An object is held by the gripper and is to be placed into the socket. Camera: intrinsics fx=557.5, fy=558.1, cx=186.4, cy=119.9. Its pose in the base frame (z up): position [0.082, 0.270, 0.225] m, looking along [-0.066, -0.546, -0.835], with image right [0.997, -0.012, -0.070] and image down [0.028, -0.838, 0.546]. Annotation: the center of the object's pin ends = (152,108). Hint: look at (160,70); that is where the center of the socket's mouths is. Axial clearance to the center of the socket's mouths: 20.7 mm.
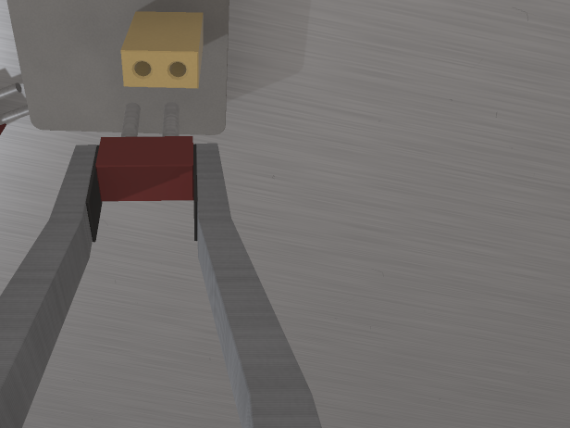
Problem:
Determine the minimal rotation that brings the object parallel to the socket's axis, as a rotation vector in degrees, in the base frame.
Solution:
[-4, -4, 0]

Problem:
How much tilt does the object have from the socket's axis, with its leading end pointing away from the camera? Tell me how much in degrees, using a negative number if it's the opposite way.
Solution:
-3

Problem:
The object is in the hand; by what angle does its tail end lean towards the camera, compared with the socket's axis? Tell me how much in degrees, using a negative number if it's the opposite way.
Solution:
-3

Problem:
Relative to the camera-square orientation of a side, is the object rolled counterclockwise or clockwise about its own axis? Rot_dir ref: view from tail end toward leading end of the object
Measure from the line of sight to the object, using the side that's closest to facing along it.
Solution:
Counterclockwise

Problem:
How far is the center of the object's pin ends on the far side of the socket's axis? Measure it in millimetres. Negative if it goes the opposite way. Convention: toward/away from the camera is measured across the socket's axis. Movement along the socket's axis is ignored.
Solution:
2.3

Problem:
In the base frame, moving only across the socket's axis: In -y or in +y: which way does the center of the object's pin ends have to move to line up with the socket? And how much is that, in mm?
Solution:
+y, 2.3 mm

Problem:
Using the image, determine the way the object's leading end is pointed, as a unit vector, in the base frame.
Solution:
[-0.07, 0.08, -0.99]

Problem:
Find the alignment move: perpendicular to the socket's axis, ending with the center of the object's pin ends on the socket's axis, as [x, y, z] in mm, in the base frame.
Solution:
[0.2, 2.3, 0.0]

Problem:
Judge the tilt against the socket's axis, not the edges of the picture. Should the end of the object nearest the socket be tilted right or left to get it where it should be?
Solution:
right
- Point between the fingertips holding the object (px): (148,164)
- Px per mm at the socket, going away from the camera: 2.6
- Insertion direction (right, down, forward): [0.07, -0.55, 0.84]
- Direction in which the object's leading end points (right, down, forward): [0.00, -0.61, 0.79]
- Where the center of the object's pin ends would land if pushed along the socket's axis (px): (159,76)
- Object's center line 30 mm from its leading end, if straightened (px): (138,168)
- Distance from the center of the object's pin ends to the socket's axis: 2.3 mm
